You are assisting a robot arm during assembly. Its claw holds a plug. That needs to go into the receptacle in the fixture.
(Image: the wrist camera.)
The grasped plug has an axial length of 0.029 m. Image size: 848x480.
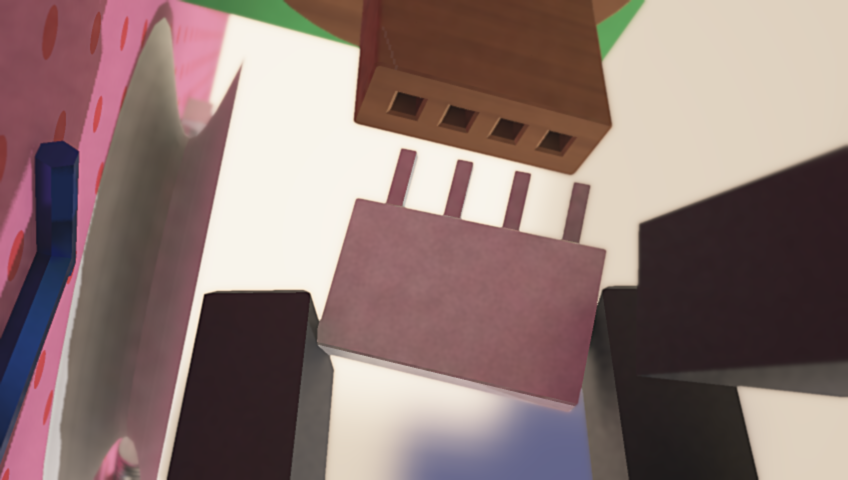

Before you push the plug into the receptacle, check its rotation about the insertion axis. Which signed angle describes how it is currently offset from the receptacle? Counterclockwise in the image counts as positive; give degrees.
+21°
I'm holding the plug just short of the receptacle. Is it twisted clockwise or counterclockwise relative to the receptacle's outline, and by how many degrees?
Counterclockwise, 21 degrees.
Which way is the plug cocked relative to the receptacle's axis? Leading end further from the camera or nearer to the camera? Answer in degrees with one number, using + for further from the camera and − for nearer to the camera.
-16
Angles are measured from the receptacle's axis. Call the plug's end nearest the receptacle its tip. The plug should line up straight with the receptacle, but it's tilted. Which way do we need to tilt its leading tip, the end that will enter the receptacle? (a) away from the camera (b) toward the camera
a
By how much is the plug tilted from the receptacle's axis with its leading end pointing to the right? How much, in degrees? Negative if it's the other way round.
15
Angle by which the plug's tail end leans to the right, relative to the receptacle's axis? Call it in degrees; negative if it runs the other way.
-15
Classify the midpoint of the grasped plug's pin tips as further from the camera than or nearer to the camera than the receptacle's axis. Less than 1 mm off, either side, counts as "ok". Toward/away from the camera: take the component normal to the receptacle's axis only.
Nearer
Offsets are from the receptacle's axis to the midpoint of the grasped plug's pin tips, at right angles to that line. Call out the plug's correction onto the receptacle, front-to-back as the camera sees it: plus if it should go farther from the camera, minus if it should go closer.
+3.8 mm
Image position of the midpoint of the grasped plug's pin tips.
(494, 168)
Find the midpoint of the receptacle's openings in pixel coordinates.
(483, 125)
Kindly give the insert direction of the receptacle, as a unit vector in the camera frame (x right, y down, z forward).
[0.01, -0.83, 0.56]
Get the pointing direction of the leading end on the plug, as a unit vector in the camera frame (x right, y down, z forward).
[0.24, -0.93, 0.28]
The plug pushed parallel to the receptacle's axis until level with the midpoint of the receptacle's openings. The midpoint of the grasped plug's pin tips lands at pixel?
(491, 107)
